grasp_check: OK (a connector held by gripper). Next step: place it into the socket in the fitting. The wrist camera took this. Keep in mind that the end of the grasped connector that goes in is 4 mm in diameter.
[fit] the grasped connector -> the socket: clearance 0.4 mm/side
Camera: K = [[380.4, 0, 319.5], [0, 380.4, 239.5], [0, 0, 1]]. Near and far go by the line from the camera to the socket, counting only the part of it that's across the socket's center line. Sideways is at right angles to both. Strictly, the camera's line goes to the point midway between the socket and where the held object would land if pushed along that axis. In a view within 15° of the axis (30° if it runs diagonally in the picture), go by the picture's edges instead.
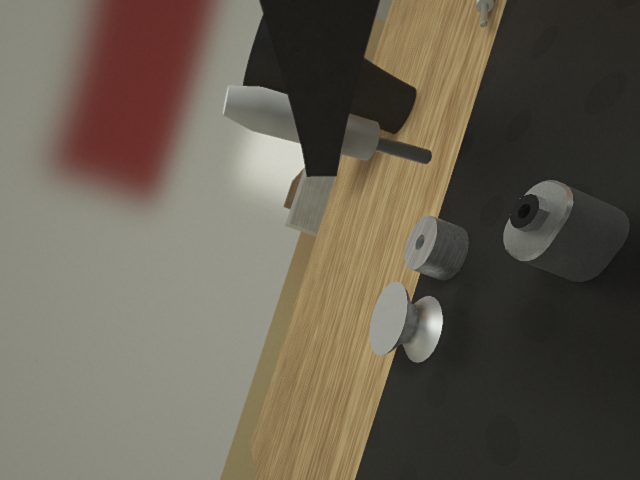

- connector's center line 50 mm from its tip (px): [244, 105]
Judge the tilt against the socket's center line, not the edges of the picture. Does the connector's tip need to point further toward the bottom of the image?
Yes
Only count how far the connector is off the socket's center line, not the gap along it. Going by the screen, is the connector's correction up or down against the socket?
The correction is down on the screen.
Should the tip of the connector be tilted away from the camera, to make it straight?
No
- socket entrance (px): [524, 211]
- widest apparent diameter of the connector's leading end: 11 px
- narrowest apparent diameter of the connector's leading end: 6 px
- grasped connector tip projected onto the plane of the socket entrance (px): [532, 202]
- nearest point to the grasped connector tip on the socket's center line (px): [421, 168]
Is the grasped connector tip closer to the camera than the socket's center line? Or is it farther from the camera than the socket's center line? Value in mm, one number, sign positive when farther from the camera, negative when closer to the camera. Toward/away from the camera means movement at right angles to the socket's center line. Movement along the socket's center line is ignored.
-1
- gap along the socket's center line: 35 mm
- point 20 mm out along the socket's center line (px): [467, 187]
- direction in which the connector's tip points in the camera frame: [0.93, 0.16, 0.34]
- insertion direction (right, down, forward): [0.92, 0.32, 0.22]
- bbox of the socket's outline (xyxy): [517, 203, 530, 218]
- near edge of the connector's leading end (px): [431, 158]
